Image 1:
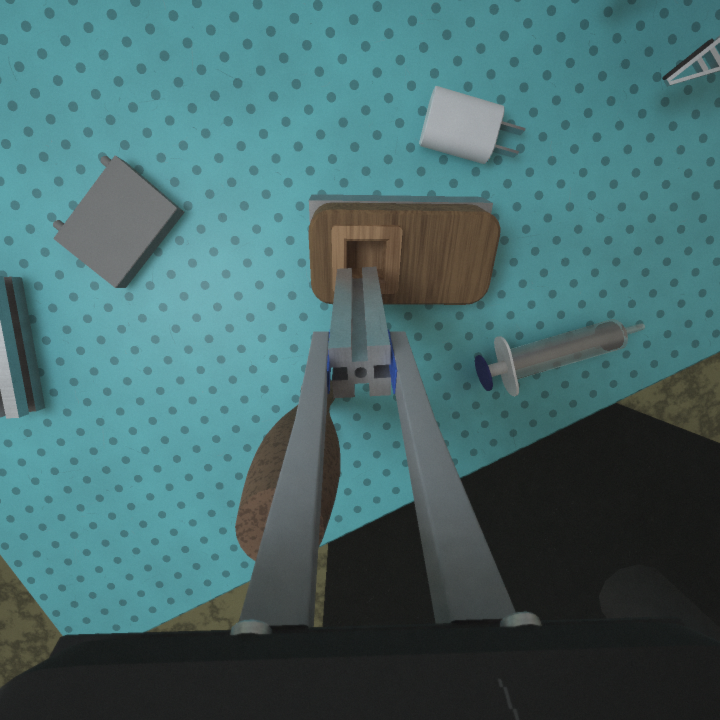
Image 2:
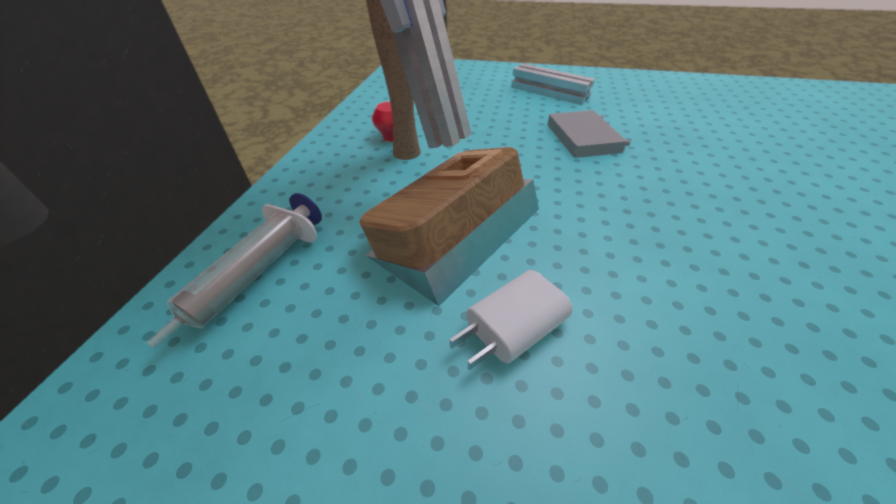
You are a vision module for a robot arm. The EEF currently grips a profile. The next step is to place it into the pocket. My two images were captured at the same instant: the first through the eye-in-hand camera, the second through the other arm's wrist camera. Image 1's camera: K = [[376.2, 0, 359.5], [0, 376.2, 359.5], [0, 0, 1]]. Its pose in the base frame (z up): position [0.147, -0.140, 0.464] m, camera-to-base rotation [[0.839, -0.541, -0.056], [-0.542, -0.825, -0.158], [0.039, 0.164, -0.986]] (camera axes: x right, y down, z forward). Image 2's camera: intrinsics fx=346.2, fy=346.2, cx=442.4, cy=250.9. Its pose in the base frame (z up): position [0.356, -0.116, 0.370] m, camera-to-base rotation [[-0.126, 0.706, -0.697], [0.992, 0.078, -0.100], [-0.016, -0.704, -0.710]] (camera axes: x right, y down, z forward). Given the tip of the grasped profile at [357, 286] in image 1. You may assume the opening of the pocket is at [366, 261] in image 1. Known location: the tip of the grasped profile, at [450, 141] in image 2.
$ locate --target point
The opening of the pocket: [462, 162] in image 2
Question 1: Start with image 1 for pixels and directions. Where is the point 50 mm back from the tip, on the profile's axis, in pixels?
[359, 329]
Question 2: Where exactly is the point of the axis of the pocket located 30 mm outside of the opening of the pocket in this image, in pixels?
[369, 280]
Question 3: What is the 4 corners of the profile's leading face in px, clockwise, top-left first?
[337, 268], [376, 266], [377, 303], [340, 305]
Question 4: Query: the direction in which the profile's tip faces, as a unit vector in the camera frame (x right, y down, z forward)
[-0.02, -0.52, 0.86]
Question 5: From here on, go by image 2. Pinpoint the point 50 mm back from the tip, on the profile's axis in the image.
[425, 53]
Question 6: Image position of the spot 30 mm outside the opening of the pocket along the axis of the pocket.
[447, 113]
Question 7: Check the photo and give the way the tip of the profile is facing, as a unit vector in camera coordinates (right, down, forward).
[0.29, 0.83, 0.48]
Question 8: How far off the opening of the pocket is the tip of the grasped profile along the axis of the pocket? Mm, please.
12 mm
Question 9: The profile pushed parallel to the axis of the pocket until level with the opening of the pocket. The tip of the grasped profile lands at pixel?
[455, 159]
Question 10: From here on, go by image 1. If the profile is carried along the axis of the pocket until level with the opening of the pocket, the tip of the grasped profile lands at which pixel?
[357, 278]
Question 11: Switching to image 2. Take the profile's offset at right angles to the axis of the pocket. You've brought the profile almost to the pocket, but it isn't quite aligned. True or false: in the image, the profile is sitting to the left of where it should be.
True
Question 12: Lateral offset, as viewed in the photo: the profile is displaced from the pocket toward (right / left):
Left
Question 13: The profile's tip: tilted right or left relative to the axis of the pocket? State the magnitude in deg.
left, 1.2 degrees
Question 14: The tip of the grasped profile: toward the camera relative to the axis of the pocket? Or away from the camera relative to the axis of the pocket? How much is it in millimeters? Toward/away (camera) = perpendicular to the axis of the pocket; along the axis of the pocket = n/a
away, 10 mm
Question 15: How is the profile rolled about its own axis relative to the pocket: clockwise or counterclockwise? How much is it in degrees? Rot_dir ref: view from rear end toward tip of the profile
counterclockwise, 4.2 degrees
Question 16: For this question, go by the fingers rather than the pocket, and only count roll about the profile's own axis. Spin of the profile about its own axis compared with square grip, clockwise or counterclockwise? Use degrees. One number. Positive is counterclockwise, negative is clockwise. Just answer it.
4.2
